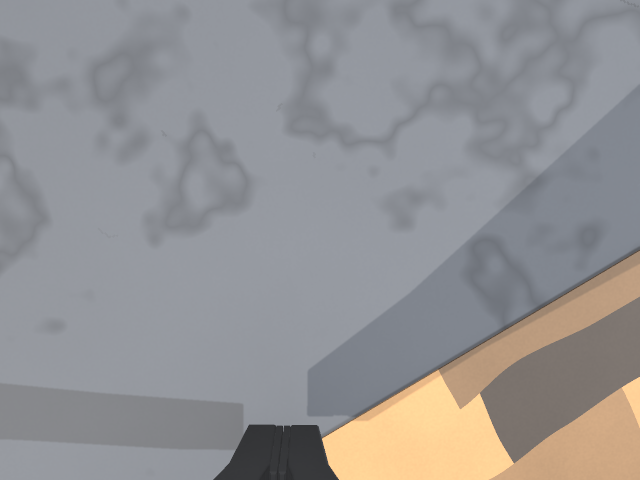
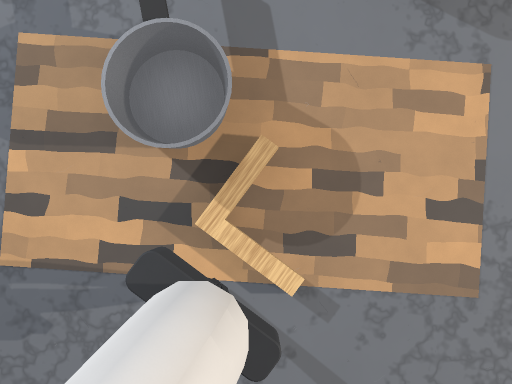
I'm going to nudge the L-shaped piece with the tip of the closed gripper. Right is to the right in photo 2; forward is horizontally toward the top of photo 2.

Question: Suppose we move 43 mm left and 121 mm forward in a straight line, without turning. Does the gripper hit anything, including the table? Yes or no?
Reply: Yes
